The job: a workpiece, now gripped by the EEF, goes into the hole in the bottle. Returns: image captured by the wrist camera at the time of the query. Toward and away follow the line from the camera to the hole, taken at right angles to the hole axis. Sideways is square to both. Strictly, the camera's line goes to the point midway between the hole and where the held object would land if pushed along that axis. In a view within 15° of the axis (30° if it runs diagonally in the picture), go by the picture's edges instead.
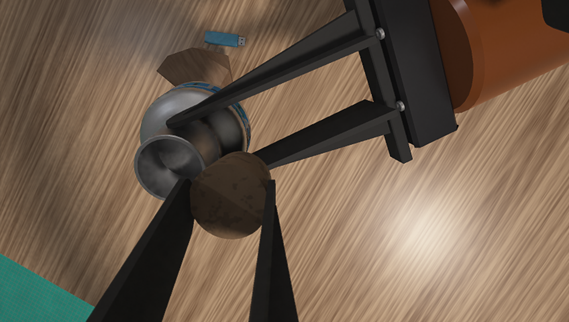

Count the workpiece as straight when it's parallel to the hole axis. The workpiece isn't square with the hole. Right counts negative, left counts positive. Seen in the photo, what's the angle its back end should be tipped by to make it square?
-4.9°
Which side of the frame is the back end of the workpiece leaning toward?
Left
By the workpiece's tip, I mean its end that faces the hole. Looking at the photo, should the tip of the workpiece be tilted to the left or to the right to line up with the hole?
To the left.
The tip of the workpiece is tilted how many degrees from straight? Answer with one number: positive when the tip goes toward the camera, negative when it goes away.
-3.4°
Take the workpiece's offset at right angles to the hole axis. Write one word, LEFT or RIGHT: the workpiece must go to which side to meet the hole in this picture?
LEFT
